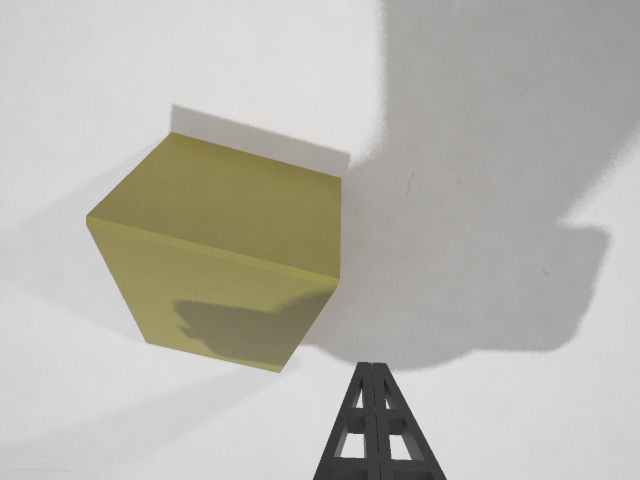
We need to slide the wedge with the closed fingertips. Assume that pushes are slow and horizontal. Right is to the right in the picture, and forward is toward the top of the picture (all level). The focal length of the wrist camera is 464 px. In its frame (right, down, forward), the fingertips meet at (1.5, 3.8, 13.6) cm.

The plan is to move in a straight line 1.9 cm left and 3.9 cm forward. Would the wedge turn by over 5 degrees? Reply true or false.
true
